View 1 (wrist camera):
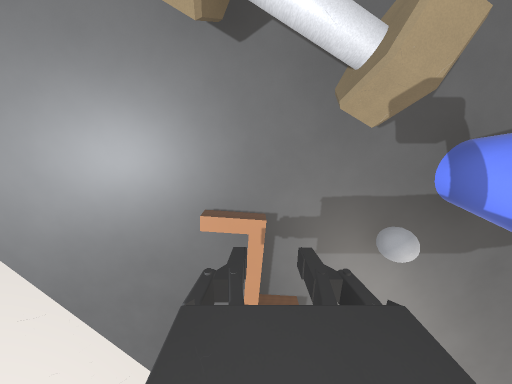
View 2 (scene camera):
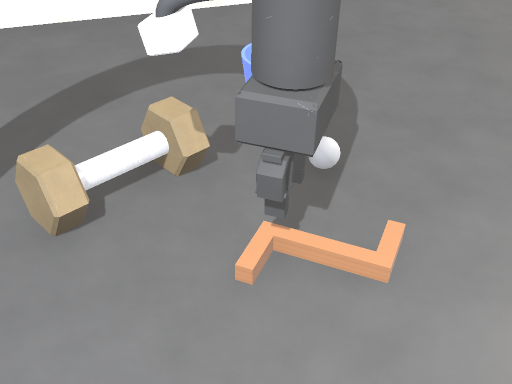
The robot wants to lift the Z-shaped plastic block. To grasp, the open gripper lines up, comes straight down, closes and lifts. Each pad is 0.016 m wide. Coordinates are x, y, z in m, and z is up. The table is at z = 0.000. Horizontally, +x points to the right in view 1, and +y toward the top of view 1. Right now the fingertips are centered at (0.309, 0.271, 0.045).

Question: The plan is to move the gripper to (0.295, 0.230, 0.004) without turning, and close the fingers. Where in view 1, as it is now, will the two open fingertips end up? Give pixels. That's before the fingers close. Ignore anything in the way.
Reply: (235, 266) and (272, 266)

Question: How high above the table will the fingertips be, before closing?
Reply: 0.004 m

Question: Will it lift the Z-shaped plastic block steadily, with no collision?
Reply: Yes
